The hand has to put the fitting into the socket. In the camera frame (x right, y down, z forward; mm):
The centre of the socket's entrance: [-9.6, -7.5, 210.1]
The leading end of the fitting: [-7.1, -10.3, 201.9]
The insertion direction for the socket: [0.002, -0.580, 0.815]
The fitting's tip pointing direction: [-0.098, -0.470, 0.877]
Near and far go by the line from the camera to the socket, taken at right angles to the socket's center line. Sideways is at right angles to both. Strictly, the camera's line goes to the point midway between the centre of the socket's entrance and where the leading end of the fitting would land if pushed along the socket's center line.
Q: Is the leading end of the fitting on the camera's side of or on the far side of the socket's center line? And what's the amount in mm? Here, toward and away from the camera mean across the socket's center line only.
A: camera's side, 7 mm

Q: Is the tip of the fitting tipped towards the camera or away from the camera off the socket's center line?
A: away

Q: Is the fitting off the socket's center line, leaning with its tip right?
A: no

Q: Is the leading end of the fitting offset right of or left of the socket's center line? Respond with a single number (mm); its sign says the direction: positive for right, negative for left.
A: 2
